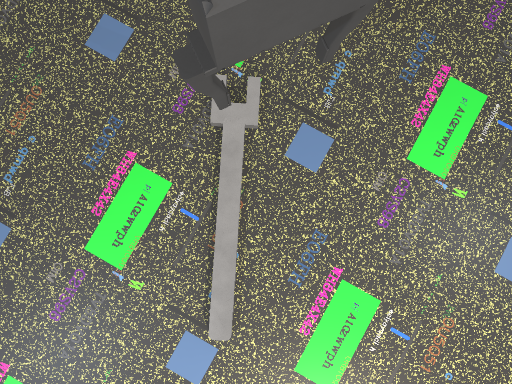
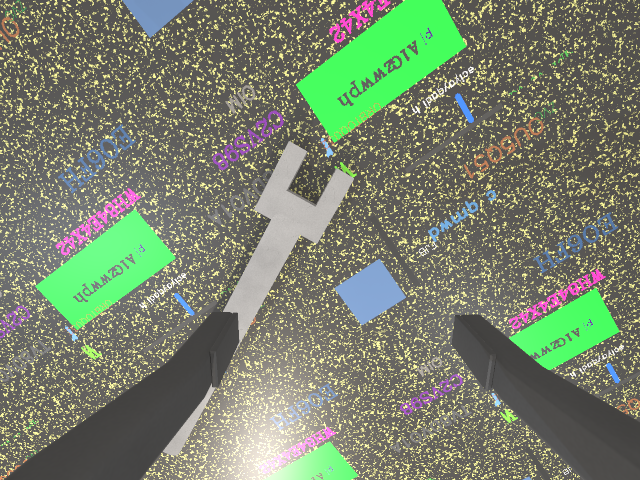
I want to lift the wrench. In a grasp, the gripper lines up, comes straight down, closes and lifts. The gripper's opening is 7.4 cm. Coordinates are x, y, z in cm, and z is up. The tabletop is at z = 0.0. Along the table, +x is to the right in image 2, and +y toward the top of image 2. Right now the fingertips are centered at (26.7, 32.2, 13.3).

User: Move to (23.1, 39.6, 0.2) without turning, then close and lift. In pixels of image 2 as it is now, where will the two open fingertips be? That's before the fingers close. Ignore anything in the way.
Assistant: (228, 137) and (334, 138)

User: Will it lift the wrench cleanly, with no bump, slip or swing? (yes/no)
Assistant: no

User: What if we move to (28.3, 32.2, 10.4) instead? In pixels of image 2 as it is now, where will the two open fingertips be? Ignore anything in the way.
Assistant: (293, 294) and (463, 296)

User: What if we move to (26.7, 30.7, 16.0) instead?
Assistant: (216, 425) and (488, 428)

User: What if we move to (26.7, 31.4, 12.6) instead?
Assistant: (245, 337) and (442, 339)

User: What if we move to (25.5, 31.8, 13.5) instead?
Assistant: (203, 340) and (419, 342)

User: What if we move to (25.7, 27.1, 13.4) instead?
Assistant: (219, 450) and (413, 453)

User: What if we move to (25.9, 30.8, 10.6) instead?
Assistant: (238, 326) and (407, 328)

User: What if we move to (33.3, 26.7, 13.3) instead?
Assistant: (419, 457) and (611, 459)

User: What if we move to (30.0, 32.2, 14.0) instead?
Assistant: (336, 338) and (565, 340)
